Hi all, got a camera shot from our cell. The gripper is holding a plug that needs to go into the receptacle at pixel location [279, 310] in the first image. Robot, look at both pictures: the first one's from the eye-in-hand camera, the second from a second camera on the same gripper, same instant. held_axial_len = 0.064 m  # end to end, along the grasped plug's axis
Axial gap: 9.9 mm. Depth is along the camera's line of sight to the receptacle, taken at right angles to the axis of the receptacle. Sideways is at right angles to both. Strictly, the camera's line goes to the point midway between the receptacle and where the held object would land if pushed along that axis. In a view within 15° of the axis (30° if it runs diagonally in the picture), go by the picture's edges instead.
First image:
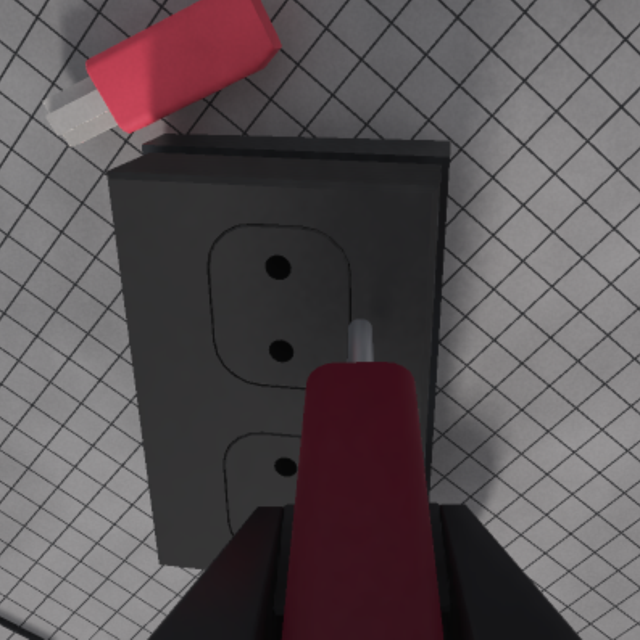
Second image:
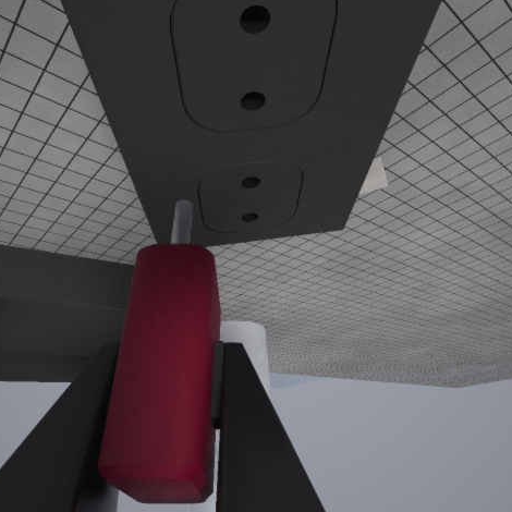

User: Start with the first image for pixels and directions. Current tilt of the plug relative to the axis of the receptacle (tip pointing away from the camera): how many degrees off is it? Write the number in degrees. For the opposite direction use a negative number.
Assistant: -7
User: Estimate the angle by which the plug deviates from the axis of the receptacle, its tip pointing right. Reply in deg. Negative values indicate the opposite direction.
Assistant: -12
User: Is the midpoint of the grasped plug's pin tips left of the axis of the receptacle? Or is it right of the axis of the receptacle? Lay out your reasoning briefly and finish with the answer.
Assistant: Tip at [360, 366], receptacle at [279, 310]
Gap along the axis ≈ 9.9 mm
Pushed straight in, it lands at [367, 342]
Its miss has a component of 93.0 px right
Scale that way ≈ 4.85 px/mm
Offset = 93.0 / 4.85 = 19.2 mm
Answer: right
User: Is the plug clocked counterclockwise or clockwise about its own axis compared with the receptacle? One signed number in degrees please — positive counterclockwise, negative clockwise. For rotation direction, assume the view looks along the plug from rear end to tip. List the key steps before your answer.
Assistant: Across its tip, its midline runs from [349, 366] to [371, 366]
Matched to the receptacle, that would run from [349, 366] to [371, 366]
So it's rolled about 0°
Answer: 0
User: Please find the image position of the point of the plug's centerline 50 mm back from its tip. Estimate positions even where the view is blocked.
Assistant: [362, 625]
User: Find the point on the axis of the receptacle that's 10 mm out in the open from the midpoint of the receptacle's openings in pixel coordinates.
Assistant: [266, 332]
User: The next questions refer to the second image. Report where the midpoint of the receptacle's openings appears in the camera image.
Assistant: [250, 201]
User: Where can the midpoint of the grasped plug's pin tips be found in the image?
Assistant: [189, 228]
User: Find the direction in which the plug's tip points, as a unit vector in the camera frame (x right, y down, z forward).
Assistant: [-0.01, -0.81, 0.58]
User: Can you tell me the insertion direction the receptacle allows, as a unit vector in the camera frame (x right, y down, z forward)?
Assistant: [-0.15, -0.90, 0.41]
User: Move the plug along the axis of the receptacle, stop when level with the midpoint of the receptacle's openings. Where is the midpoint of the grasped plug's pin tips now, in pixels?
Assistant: [185, 197]
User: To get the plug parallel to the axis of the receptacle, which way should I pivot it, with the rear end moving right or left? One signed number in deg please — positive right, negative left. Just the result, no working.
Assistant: 8
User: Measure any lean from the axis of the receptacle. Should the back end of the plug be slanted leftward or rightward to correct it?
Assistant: It should be slanted rightward.
